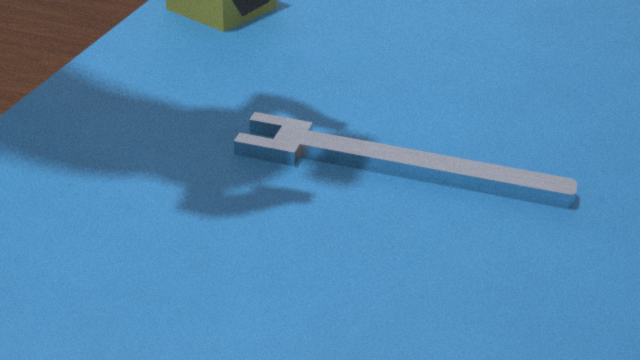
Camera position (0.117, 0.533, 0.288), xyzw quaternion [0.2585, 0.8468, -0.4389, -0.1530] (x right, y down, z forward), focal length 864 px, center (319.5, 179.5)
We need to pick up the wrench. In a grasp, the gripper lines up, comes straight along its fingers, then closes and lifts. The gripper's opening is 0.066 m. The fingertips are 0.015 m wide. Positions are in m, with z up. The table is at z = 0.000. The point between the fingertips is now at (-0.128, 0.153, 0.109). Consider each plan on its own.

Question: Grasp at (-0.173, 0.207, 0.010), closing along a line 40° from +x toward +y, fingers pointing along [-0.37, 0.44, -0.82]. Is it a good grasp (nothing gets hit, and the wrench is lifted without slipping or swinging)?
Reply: Yes.

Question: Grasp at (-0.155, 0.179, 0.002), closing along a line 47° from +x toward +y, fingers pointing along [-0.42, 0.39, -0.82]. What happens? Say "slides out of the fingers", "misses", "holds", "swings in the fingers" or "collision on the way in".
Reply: collision on the way in

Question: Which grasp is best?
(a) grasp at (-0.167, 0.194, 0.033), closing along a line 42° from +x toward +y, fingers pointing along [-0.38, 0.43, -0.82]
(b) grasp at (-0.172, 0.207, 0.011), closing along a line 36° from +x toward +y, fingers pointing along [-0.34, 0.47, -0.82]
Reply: (b)
